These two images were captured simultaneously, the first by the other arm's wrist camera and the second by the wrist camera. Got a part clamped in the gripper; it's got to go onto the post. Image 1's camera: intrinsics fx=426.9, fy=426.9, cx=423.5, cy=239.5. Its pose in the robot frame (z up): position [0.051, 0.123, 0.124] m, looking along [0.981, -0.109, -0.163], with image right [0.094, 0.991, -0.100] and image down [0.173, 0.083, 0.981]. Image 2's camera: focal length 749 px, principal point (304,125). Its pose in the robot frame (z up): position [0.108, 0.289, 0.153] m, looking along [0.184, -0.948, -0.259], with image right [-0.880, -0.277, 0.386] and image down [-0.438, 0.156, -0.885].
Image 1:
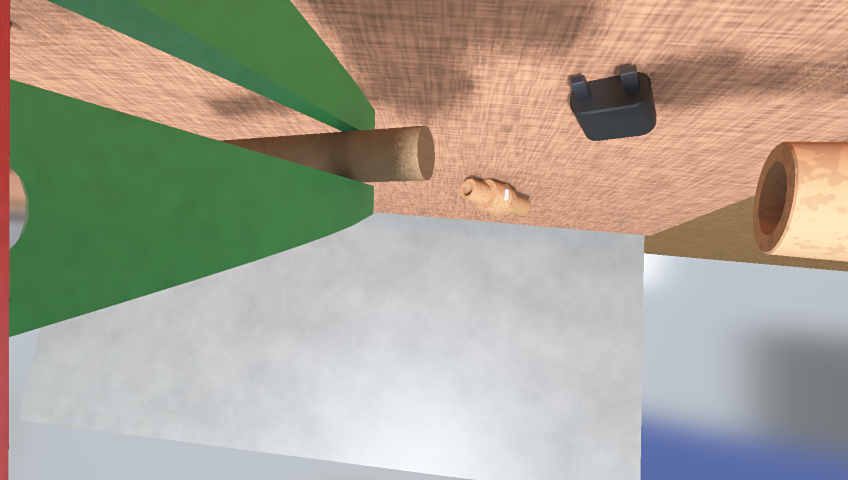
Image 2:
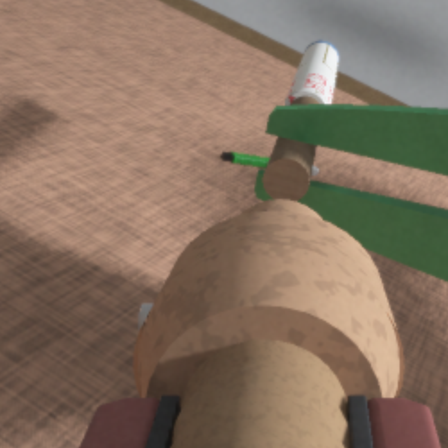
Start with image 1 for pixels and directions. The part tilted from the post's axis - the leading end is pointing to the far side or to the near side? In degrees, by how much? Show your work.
If it were straight, the part would be seen about 110° from end-on
It's seen about 106° from end-on
Its rear end leans 110 - 106 = 4° to the near side, so its leading end points to the far side
Final answer: Far side, 4 degrees
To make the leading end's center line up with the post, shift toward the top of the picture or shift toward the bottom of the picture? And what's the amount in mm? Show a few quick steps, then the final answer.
Leading end at (771,198), post at (426,153)
Gap along the axis ≈ 62.5 mm
Pushed straight on, it lands at (421,202)
Its miss has a component of 48.7 px toward the bottom of the picture
Scale that way ≈ 4.61 px/mm
Offset = 48.7 / 4.61 = 10.6 mm
Final answer: Up, 10.6 mm
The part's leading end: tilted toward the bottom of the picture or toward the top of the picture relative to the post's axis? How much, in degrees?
Up, 4 degrees
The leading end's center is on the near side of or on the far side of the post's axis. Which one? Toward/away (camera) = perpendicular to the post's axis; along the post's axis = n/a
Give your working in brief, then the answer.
Image 1: leading end at (771,198), post at (426,153)
Image 2: leading end at (279,251), post at (286,181)
Let g be the gap along the axis, d the offset away from image 1's camera, and s the offset downward in image 1
s ≈ 10.6 mm
In image 1 it looks 57.6 mm out along the axis: 0.95 g + 0.32 d - 0.02 s = 57.6
In image 2 it looks 2.1 mm across the axis (right is positive): -0.98 d - 0.2 s = 2.1
Solving: g = 62.3 mm, d = -4.3 mm
Final answer: Near side
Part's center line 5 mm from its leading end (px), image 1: (809,200)
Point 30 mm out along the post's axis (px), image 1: (569,146)
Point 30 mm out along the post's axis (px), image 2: (272,228)
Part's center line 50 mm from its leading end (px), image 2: (263,427)
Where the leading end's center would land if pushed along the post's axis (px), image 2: (305,143)
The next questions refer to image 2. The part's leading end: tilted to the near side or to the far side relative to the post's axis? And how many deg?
Far side, 5 degrees
